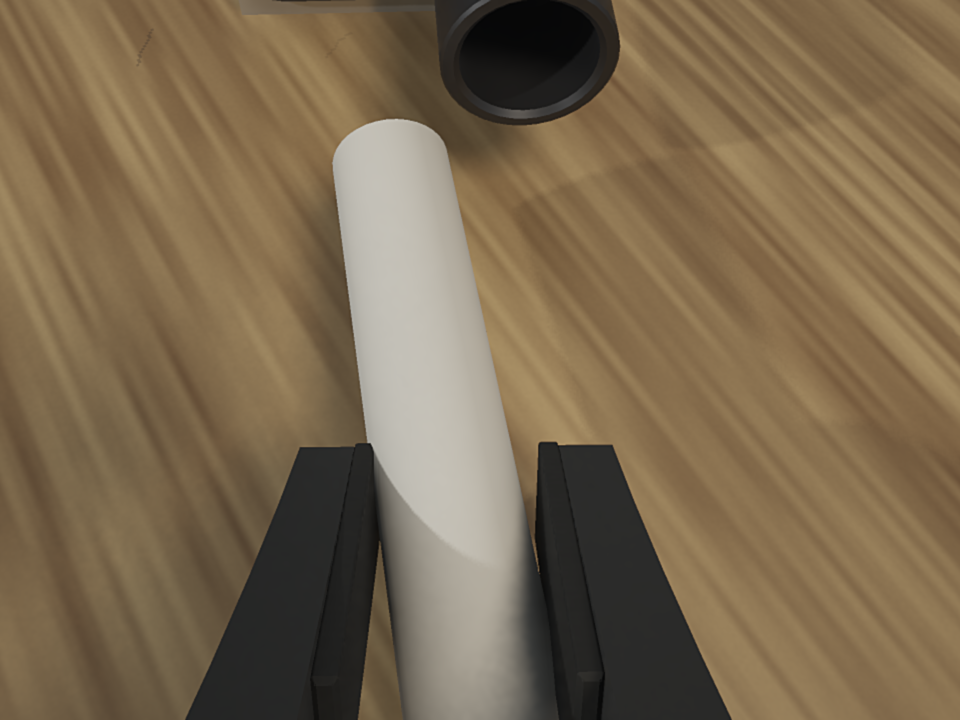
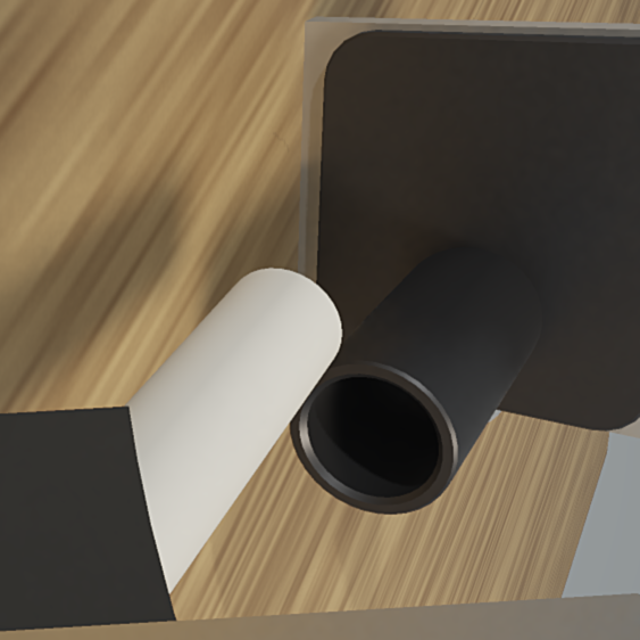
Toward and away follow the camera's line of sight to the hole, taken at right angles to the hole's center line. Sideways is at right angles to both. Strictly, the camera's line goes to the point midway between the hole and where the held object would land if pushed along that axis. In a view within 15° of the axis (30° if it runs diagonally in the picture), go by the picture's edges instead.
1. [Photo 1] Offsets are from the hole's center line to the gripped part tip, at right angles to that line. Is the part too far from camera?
Yes

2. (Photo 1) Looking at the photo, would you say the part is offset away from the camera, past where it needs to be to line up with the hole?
Yes

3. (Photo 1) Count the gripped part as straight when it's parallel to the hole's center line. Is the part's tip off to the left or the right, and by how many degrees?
The left, 6°

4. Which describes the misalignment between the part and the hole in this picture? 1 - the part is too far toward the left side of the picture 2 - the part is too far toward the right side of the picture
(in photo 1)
1

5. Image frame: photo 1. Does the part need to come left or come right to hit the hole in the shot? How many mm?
Right, 20.3 mm

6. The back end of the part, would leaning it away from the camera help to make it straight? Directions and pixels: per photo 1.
Yes
